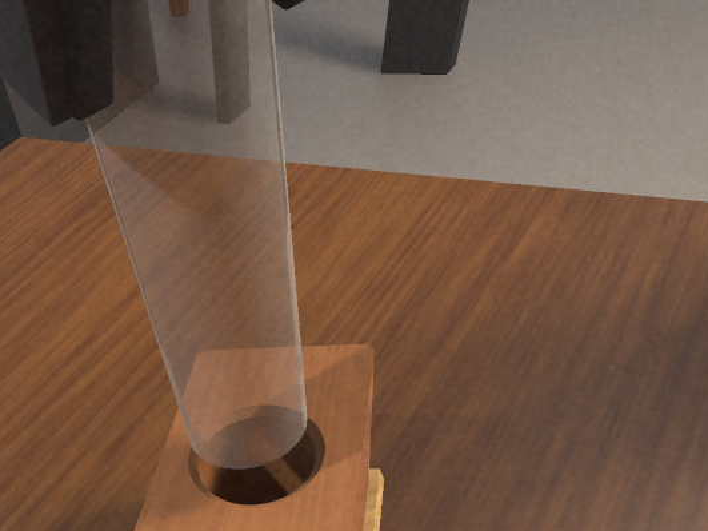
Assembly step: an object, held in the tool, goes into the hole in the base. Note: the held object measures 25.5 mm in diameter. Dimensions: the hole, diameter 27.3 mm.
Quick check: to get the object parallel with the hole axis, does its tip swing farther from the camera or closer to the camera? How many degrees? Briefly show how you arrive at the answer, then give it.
If it were straight, the object would be seen about 45° from end-on
It's seen about 45° from end-on
Its rear end leans 45 - 45 = 0°
Answer: 0°

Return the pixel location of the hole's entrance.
(254, 452)

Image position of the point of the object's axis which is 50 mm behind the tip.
(199, 199)

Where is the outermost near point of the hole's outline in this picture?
(262, 498)

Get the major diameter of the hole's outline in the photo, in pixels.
120 px

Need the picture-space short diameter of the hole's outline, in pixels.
87 px

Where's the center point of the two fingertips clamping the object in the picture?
(153, 15)

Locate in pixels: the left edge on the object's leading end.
(195, 438)

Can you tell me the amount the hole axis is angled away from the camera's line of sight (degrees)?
42°

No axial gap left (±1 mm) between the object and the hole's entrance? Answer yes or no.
No

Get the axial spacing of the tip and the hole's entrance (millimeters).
9.3 mm

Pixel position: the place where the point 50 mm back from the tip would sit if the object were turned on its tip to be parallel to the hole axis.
(202, 198)

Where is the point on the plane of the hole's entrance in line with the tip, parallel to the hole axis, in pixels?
(252, 455)
